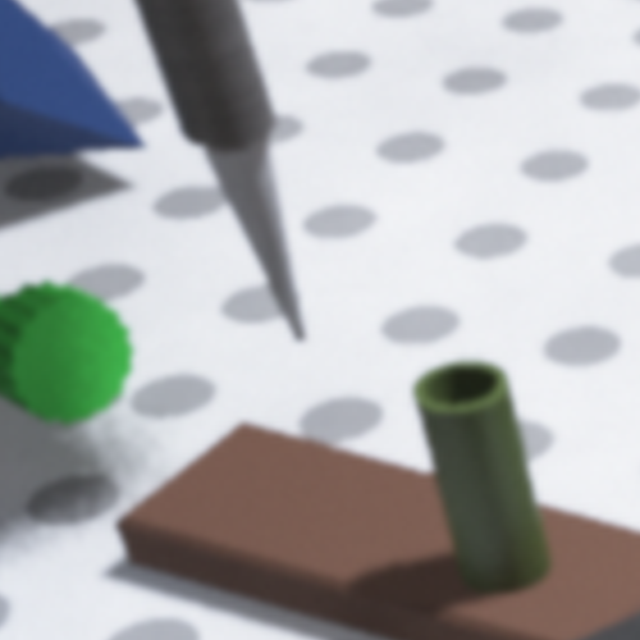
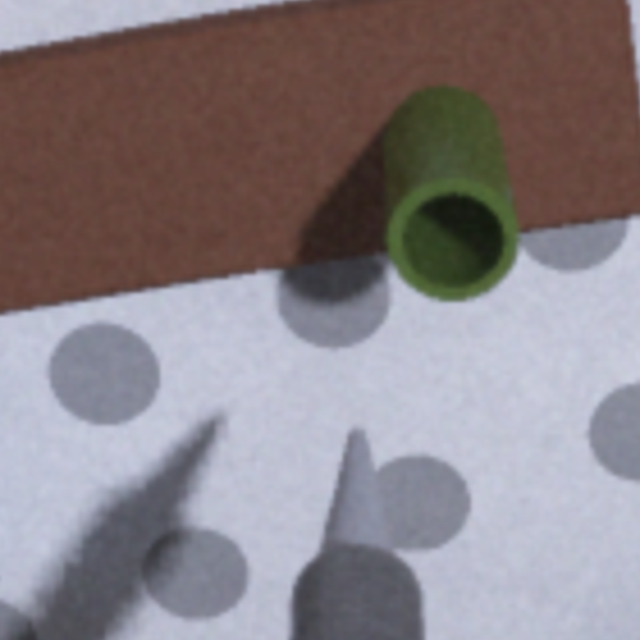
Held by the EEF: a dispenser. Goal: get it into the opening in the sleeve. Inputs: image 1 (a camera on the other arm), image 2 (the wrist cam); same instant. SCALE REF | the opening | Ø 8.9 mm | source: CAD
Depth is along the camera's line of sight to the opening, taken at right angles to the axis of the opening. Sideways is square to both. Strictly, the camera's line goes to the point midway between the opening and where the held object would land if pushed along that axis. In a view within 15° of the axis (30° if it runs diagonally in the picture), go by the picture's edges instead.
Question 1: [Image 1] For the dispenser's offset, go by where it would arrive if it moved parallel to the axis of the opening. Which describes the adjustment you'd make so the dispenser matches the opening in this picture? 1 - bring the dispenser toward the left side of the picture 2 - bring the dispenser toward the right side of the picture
2
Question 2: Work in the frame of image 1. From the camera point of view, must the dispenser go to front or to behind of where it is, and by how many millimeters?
To behind, 1 mm
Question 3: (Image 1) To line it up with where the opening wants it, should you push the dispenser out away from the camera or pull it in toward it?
Push out
